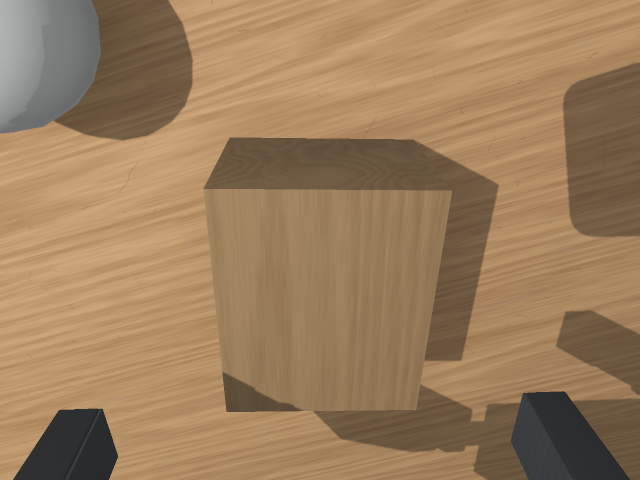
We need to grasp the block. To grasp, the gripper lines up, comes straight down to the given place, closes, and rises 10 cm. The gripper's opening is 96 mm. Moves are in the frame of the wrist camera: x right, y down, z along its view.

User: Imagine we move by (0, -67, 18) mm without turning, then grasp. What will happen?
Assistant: It's held firmly, and lifts cleanly.

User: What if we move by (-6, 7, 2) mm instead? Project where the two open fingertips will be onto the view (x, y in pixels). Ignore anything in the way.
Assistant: (88, 457) and (485, 442)

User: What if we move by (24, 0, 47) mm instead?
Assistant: (246, 374) and (529, 364)
